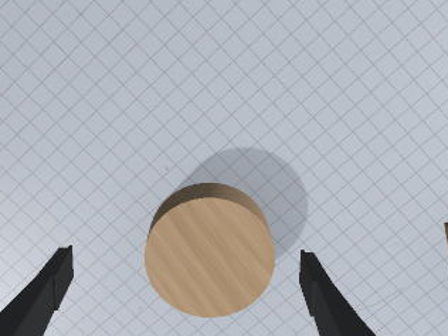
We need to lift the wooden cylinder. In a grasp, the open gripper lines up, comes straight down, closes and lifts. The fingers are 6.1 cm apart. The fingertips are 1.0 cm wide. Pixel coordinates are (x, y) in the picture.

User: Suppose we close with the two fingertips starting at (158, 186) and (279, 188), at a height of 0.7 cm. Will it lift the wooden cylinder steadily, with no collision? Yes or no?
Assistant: No
